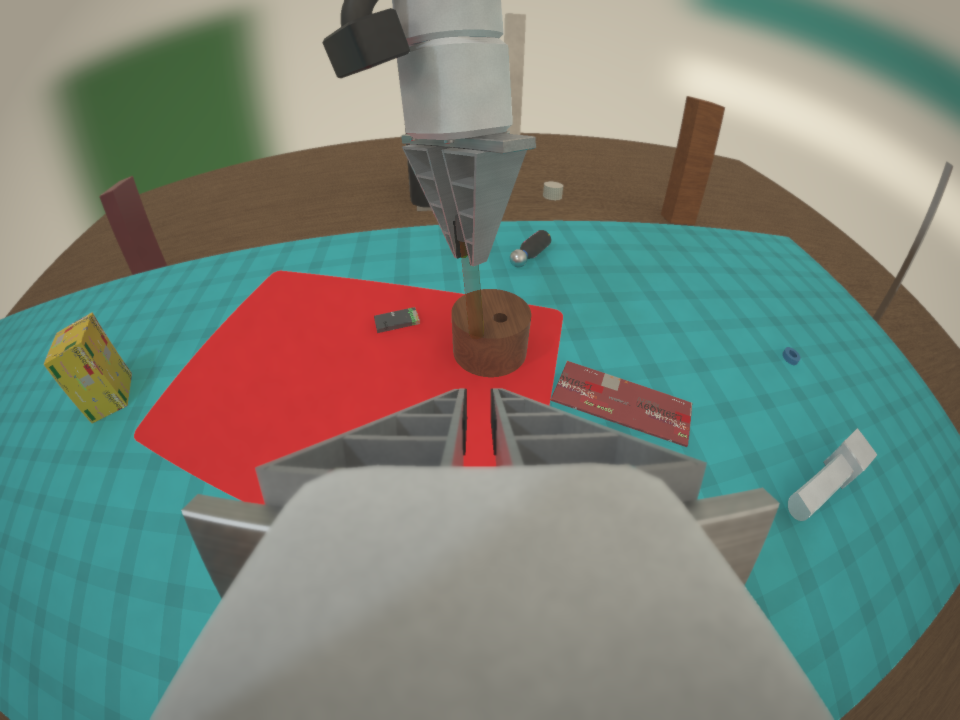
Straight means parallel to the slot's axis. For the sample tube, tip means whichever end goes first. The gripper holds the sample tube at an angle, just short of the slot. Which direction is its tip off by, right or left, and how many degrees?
Right, 5 degrees
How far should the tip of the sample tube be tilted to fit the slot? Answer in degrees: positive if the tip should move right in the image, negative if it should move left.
-5°
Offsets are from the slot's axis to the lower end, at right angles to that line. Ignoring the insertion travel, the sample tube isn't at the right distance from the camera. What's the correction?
Move it farther from the camera.
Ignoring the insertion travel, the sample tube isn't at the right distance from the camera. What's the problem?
It's too close to the camera.
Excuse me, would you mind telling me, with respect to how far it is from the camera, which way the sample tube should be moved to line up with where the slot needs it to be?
Farther from the camera
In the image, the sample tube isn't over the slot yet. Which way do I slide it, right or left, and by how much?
Right, 15.8 mm
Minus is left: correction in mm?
15.8 mm
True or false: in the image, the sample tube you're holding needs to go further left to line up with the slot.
False
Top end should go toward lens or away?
toward
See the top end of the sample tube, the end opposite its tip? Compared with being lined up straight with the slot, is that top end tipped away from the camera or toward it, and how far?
Away from the camera, 6 degrees.
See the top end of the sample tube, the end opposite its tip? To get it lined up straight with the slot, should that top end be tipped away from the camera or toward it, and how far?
Toward the camera, 6 degrees.
